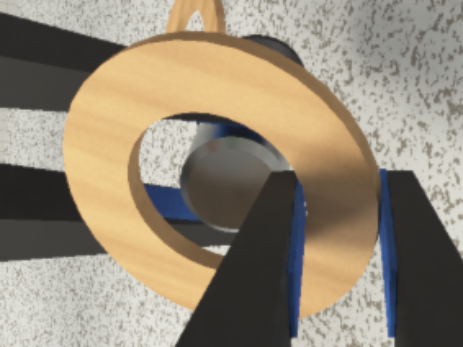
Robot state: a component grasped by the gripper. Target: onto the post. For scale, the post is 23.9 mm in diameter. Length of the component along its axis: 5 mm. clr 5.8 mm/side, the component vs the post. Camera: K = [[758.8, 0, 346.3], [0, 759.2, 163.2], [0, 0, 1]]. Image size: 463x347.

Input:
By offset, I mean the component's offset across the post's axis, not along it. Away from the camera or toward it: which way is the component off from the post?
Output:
toward
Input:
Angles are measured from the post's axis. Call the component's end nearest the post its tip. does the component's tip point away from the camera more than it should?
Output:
no
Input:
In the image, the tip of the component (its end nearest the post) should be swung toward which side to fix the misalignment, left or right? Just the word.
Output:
left
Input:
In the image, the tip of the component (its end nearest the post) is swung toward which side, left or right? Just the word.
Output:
right
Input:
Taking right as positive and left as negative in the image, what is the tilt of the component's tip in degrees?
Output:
13°
